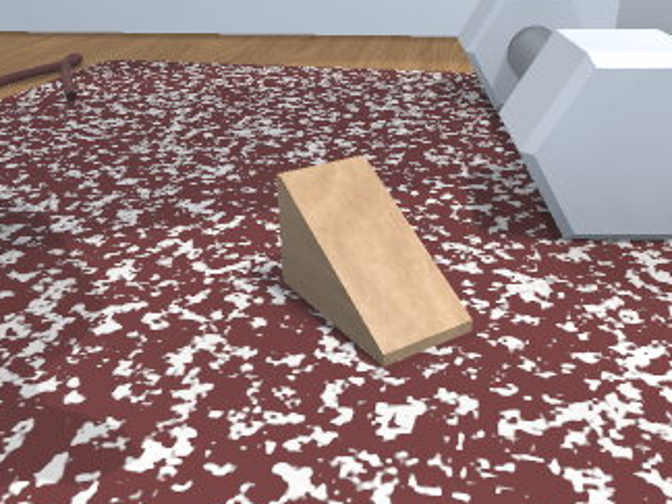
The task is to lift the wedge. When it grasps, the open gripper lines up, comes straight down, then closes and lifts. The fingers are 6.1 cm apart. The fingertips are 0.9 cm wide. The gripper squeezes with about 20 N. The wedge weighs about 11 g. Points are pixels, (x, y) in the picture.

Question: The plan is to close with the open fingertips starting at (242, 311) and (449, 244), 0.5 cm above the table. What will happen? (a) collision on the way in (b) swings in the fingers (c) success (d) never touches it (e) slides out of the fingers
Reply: c
